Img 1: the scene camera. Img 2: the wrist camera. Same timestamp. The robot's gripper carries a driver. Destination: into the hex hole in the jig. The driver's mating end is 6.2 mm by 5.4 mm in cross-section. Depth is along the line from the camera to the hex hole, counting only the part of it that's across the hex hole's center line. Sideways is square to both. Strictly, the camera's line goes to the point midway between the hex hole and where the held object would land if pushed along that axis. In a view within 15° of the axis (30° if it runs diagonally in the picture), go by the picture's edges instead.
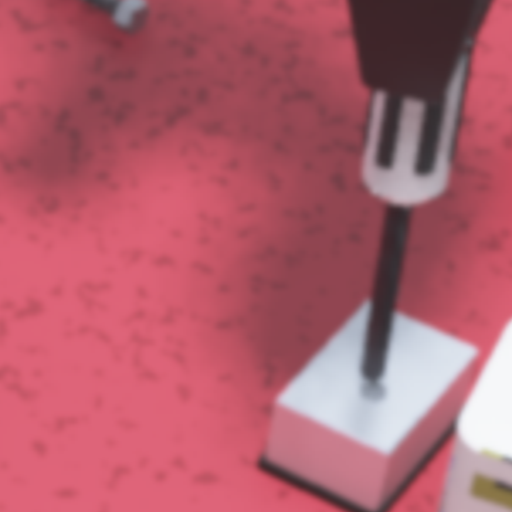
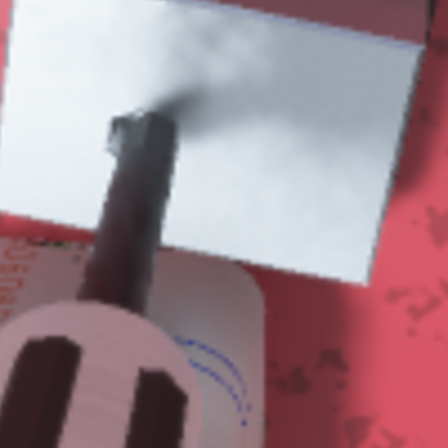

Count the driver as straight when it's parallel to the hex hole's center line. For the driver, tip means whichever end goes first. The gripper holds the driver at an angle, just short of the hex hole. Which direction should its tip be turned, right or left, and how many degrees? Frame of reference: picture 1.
Left, 2 degrees

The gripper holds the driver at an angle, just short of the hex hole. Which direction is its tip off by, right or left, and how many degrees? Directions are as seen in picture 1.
Right, 2 degrees

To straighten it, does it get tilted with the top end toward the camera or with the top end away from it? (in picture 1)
Top toward

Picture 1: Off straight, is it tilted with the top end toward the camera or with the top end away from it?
Top away

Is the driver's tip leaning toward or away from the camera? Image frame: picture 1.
It's leaning toward the camera.

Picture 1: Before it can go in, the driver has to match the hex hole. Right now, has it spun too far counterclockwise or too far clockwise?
counterclockwise

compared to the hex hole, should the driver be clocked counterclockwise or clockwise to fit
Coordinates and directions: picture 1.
clockwise

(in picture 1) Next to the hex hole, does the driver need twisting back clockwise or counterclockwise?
clockwise

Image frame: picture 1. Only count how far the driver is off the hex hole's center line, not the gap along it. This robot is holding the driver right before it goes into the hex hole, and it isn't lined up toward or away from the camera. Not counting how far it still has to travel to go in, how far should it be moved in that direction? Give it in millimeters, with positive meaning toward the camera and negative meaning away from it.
+2.7 mm

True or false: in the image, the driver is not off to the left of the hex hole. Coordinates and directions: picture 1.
False

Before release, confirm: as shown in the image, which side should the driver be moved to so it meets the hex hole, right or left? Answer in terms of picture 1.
Right

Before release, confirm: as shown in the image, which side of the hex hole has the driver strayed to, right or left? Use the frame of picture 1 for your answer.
Left
